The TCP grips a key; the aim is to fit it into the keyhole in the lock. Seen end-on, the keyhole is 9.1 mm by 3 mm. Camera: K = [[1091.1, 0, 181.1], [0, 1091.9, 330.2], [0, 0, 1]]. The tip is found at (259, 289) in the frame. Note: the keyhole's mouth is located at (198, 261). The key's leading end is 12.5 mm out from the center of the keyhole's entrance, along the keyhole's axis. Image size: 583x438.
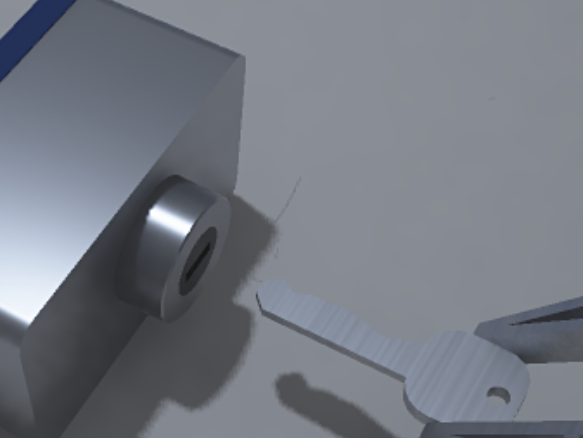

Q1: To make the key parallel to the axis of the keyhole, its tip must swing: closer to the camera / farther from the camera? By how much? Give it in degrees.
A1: 5° closer

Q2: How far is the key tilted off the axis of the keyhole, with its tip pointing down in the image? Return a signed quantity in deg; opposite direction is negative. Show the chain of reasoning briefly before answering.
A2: Tip at (259, 289)
50 mm back along its center line: (513, 408)
If it were straight, that would be at (512, 411)
The difference has a component of 2.5 px up in the image
At about 5.82 px/mm, that's 2.5 / 5.82 = 0.4 mm
Its tail end leans asin(0.4 / 50) = 0° that way
Answer: 0

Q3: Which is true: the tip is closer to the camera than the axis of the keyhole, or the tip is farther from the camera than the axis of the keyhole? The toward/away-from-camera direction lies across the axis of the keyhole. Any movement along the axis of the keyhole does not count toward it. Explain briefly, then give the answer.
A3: Tip at (259, 289), keyhole at (198, 261)
Gap along the axis ≈ 12.5 mm
Pushed straight in, it lands at (201, 261)
Its miss has a component of 2.8 px farther from the camera
Scale that way ≈ 1.46 px/mm
Offset = 2.8 / 1.46 = 1.9 mm
Answer: farther

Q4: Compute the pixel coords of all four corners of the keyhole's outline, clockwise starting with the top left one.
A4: (210, 239), (209, 249), (185, 283), (185, 274)

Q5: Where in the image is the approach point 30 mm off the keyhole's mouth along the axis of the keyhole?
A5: (342, 330)

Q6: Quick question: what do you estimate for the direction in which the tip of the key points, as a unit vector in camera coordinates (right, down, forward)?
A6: [-0.84, -0.42, 0.34]

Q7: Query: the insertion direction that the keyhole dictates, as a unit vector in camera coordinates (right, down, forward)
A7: [-0.86, -0.43, 0.26]

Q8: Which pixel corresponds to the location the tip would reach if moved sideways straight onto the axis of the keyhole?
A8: (256, 289)
